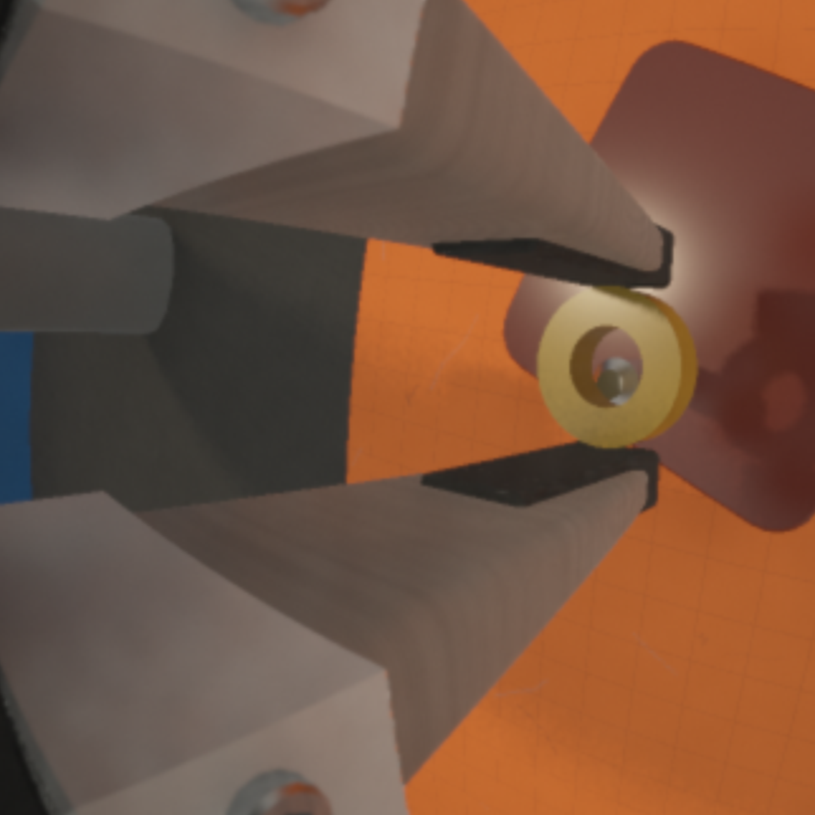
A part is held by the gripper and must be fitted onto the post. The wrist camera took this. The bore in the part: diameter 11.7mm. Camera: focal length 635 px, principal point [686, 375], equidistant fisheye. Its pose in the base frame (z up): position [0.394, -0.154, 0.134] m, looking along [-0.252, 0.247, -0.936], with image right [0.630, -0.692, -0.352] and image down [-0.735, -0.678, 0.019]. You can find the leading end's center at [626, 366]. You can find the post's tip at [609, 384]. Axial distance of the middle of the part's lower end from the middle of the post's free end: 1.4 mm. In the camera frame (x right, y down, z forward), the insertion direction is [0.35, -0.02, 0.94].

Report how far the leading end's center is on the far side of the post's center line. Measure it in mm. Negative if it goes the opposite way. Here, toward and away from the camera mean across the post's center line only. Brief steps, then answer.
Leading end at [626, 366], post at [609, 384]
Gap along the axis ≈ 1.4 mm
Pushed straight on, it lands at [630, 366]
Its miss has a component of 21.2 px towards the camera
Scale that way ≈ 5.82 px/mm
Offset = 21.2 / 5.82 = 3.6 mm
So: -3.6
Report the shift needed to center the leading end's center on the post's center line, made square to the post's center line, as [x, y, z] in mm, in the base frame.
[-4.4, 0.7, 0.0]
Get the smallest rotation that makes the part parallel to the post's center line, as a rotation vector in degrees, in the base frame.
[0, 0, 0]
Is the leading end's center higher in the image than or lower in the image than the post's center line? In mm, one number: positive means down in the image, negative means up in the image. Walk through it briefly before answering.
Leading end at [626, 366], post at [609, 384]
Gap along the axis ≈ 1.4 mm
Pushed straight on, it lands at [630, 366]
Its miss has a component of 17.2 px up in the image
Scale that way ≈ 6.52 px/mm
Offset = 17.2 / 6.52 = 2.6 mm
So: -2.6
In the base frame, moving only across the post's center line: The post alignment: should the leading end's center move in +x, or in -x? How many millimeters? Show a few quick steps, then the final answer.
Move down in the image ≈ 2.6 mm, along [-0.71, -0.70, 0.00]
Move away from the camera ≈ 3.6 mm, along [-0.70, 0.71, 0.00]
x: 2.6 × -0.71 + 3.6 × -0.7 = -4.4 mm
So: -x, 4.4 mm
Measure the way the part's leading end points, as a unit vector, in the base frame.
[0.00, 0.00, -1.00]
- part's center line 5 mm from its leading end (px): [610, 366]
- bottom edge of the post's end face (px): [610, 399]
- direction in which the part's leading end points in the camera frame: [0.35, -0.02, 0.94]
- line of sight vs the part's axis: 26 deg
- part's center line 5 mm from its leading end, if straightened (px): [610, 366]
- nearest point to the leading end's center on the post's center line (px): [605, 384]
